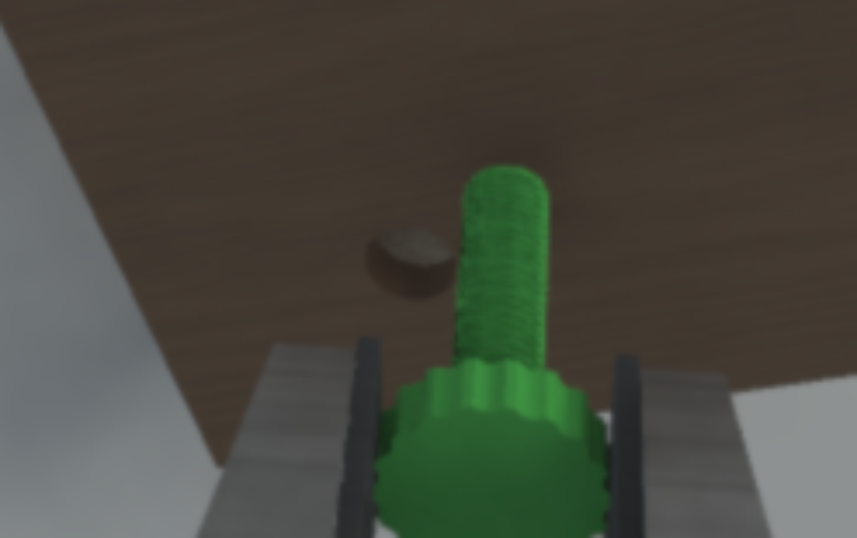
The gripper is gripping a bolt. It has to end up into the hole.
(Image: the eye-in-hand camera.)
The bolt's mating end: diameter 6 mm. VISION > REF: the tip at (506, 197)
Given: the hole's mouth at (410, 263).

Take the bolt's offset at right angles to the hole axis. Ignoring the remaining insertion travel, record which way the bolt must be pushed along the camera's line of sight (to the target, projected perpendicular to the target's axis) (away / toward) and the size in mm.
Away, 9 mm
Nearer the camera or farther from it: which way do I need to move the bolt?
Farther from it.
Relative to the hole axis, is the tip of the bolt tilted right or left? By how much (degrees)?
5.2° left
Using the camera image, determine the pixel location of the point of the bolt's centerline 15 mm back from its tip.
(498, 342)
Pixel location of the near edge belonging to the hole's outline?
(417, 228)
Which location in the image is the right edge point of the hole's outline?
(455, 274)
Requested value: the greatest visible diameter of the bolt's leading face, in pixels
84
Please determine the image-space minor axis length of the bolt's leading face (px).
66
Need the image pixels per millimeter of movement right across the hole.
14.0
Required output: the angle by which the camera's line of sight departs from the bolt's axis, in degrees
38.1
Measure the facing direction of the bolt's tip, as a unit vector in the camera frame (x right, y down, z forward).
[0.11, -0.53, 0.84]
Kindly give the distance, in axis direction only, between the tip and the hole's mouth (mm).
2
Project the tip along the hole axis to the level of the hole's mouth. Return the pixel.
(509, 182)
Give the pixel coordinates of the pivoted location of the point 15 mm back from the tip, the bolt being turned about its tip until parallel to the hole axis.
(477, 340)
